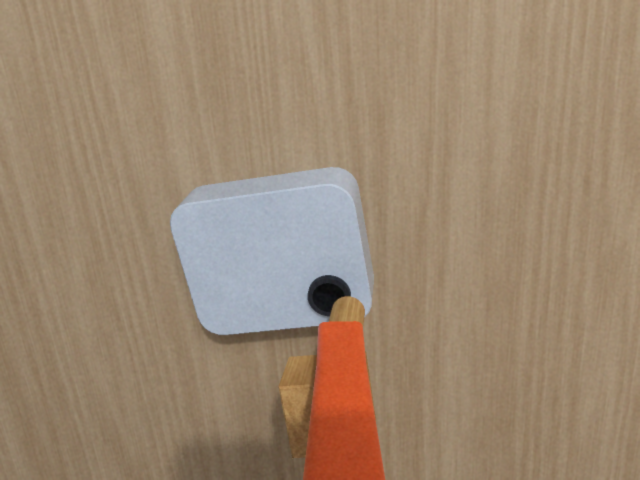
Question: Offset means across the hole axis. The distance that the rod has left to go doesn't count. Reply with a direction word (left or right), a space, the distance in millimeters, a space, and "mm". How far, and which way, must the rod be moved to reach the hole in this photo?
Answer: left 8 mm
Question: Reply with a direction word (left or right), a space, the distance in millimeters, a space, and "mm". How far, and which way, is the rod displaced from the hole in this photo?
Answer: right 8 mm
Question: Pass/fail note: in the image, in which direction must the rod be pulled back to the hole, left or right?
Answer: Left
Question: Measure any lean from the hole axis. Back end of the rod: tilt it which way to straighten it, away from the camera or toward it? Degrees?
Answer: Away from the camera, 6.2°
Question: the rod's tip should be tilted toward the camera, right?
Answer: yes
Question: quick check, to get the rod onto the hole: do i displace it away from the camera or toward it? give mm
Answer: away from the camera, 2 mm
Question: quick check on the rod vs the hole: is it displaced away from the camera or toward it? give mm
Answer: toward the camera, 2 mm
